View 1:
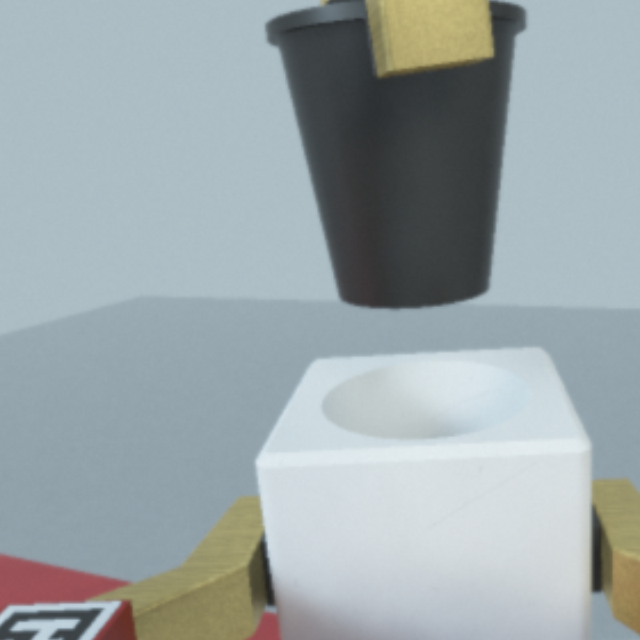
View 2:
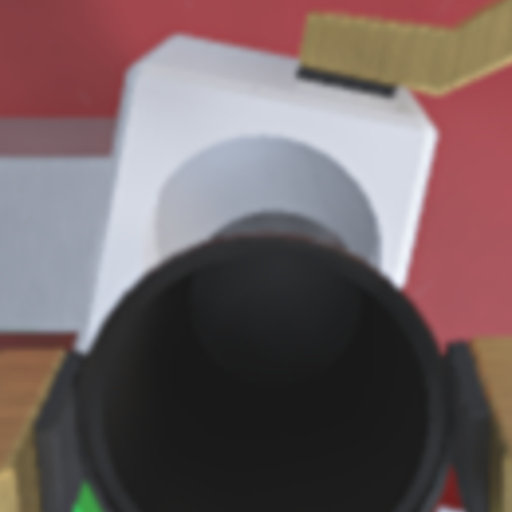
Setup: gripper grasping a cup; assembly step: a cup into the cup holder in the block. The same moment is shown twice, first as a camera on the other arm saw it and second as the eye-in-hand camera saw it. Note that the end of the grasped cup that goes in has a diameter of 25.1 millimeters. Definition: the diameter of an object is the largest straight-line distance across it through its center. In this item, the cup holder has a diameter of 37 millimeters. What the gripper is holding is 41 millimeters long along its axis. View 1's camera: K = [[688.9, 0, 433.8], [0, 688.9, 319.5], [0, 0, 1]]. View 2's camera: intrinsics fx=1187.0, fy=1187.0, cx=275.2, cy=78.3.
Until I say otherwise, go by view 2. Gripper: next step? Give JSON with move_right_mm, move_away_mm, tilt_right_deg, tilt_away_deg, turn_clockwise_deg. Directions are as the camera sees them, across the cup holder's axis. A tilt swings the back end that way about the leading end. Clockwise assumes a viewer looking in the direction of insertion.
{"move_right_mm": -2.6, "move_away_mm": -0.9, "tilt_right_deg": 0, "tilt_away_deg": 0, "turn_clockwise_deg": 0}
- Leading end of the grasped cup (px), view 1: [414, 290]
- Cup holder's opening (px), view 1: [426, 394]
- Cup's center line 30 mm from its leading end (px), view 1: [402, 101]
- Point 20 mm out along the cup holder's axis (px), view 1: [418, 284]
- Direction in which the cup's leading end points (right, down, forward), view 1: [0.06, 0.96, 0.26]
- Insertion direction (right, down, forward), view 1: [0.06, 0.96, 0.26]
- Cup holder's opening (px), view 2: [261, 254]
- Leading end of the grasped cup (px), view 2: [274, 301]
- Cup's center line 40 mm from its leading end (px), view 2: [265, 417]
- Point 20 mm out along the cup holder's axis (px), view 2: [256, 293]
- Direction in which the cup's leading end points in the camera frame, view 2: [0.02, -0.11, 0.99]
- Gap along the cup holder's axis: 19.7 mm
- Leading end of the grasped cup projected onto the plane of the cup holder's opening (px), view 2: [278, 261]
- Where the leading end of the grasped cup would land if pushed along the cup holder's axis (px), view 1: [422, 400]

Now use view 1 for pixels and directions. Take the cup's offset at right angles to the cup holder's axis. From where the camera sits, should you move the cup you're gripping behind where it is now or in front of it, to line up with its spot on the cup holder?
Behind

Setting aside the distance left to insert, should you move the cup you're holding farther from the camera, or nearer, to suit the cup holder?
Farther
